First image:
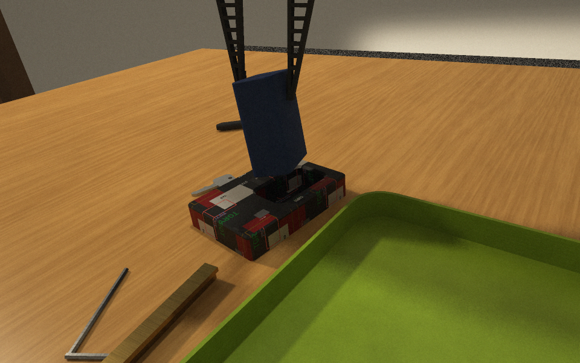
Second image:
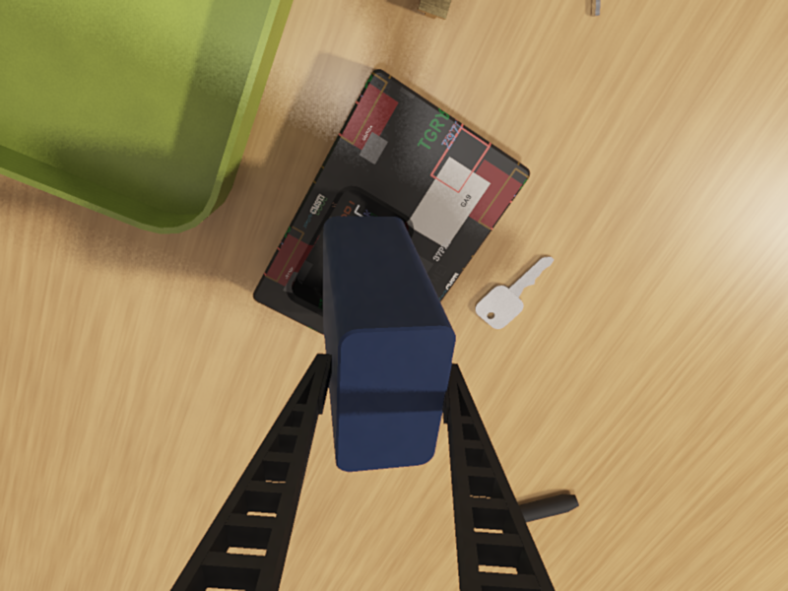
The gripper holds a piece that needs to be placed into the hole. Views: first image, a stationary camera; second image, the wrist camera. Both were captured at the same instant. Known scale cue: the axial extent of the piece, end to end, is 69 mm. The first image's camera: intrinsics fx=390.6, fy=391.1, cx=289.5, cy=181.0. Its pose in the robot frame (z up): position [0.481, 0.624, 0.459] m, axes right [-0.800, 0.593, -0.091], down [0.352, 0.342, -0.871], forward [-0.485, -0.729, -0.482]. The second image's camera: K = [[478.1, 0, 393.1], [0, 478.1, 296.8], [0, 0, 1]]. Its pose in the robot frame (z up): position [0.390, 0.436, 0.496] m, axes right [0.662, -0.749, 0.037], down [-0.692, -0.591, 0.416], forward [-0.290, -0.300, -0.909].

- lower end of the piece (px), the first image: (281, 164)
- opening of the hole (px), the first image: (290, 182)
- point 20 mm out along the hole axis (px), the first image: (287, 159)
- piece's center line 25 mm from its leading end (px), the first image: (275, 133)
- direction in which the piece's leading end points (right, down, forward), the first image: [0.19, 0.93, 0.32]
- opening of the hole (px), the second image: (348, 260)
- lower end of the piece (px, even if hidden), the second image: (361, 278)
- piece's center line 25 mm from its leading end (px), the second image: (370, 315)
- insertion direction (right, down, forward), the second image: [-0.04, -0.42, 0.91]
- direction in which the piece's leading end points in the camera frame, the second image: [-0.17, -0.54, 0.83]
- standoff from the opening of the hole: 14.6 mm
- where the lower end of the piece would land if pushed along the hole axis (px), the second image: (362, 265)
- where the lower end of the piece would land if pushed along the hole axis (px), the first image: (283, 181)

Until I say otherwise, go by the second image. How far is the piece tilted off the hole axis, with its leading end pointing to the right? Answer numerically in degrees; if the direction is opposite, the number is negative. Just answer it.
-9

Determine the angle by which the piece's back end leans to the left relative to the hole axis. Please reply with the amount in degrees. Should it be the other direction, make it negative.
-9

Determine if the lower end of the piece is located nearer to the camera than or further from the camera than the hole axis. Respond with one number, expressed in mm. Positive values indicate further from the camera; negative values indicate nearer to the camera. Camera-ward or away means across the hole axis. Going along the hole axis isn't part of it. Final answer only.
+1.4

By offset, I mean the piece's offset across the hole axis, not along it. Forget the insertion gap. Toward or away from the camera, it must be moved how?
Toward the camera

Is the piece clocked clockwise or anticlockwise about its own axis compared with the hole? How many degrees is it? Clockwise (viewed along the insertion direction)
anticlockwise, 28 deg

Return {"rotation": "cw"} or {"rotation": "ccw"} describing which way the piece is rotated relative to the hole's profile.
{"rotation": "ccw"}

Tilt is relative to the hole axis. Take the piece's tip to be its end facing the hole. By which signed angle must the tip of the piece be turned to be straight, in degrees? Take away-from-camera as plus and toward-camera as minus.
+7°

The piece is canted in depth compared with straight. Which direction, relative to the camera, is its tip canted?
Toward the camera

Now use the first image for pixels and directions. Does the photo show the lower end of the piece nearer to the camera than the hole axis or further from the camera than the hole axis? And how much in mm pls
further, 3.6 mm

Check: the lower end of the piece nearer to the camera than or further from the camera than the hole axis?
further
